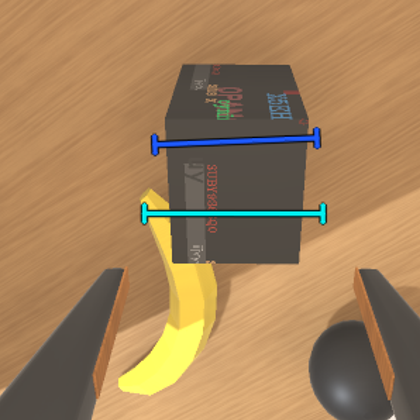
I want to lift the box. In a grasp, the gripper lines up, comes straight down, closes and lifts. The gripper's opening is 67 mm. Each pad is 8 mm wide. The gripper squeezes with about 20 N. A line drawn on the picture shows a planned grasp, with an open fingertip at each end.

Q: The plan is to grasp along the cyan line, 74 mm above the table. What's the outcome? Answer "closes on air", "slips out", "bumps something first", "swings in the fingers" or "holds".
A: closes on air
